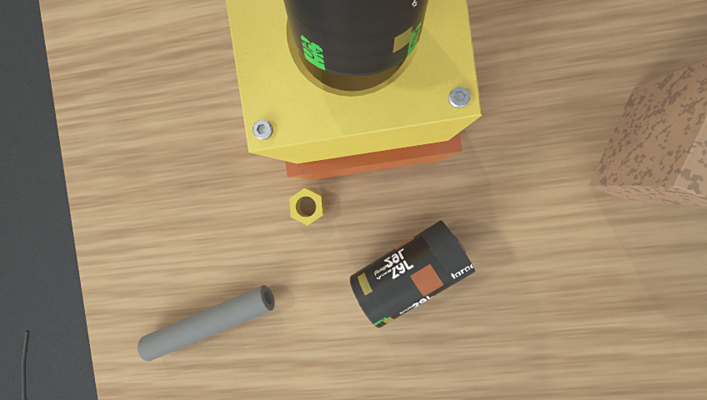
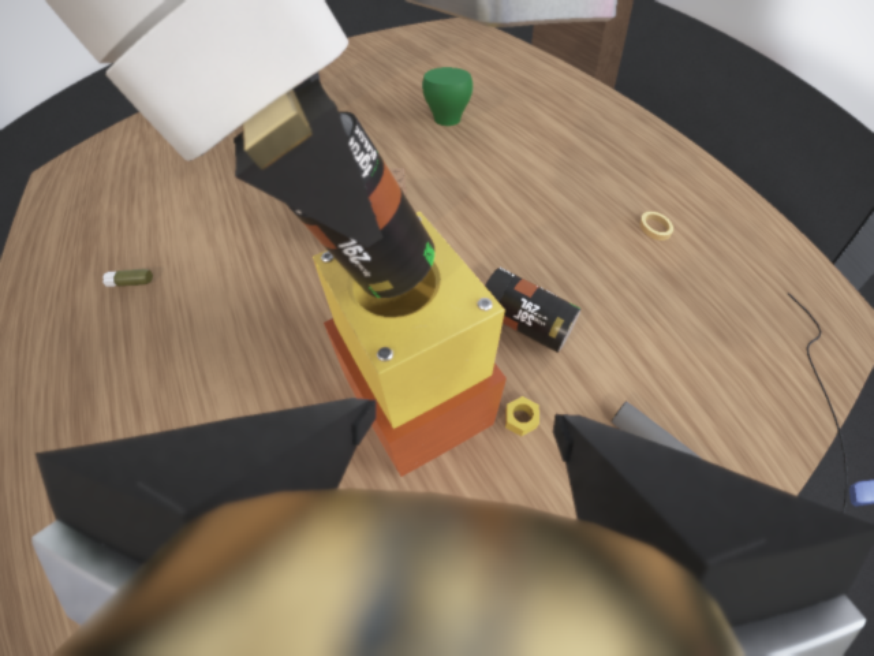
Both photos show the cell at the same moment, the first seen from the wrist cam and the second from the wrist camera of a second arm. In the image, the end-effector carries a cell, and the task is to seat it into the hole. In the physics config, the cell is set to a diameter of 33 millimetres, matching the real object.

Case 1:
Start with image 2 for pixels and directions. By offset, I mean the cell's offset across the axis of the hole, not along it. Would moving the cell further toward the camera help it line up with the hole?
Yes
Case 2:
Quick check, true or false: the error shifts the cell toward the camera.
False
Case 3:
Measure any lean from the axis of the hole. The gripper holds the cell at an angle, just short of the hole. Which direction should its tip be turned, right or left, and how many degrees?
Left, 21 degrees
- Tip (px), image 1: [356, 22]
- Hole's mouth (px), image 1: [352, 27]
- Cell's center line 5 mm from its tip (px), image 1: [356, 5]
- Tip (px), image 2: [396, 262]
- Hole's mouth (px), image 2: [393, 279]
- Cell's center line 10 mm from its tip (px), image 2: [384, 246]
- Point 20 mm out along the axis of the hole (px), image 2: [388, 244]
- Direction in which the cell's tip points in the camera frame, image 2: [0.36, 0.48, 0.80]
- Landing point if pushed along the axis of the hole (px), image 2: [397, 275]
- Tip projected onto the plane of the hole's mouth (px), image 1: [358, 35]
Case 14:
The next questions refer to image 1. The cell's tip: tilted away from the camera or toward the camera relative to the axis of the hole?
Toward
